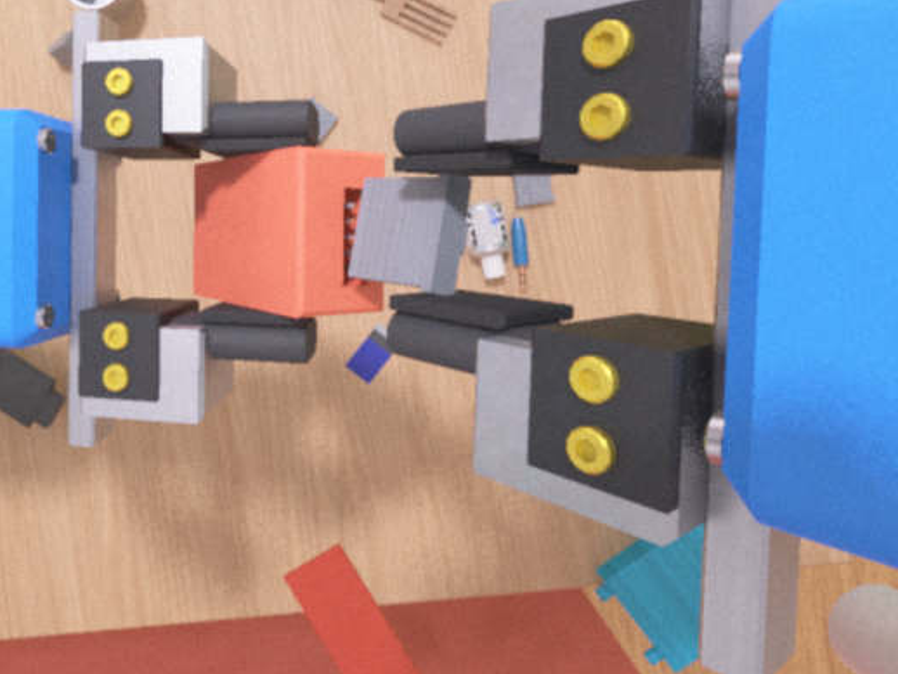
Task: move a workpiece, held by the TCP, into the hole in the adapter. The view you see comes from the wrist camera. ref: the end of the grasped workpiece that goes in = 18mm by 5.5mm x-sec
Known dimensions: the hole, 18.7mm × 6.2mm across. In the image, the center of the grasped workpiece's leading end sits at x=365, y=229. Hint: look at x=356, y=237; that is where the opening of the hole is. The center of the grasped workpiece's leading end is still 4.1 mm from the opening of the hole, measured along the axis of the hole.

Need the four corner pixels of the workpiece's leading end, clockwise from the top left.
x=363, y=178, x=384, y=184, x=368, y=280, x=346, y=275

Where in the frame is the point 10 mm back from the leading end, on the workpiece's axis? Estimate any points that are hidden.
x=407, y=232

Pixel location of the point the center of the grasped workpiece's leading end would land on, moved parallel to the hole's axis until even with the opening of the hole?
x=352, y=229

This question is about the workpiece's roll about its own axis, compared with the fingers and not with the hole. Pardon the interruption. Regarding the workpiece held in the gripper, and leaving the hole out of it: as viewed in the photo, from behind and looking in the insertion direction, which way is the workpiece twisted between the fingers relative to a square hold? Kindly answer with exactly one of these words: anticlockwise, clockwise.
clockwise

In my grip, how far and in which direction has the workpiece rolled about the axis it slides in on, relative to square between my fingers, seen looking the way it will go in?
11° clockwise

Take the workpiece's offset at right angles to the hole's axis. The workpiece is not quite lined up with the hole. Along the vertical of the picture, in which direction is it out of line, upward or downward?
Upward

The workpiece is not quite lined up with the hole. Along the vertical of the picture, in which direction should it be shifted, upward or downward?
Downward

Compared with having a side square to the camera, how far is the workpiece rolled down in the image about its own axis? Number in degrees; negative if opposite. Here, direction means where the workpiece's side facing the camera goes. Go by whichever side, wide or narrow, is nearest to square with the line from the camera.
-8

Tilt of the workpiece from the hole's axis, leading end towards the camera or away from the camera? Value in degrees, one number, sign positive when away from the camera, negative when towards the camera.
-6

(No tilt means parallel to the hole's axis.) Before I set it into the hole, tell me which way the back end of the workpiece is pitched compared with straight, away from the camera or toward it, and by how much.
Away from the camera by 6°

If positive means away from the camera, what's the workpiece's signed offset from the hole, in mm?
-1.0 mm

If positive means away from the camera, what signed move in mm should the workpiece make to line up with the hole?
+1.0 mm

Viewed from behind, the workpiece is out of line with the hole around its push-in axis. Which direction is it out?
Clockwise

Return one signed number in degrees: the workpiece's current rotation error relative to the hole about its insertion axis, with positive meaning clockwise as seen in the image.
11
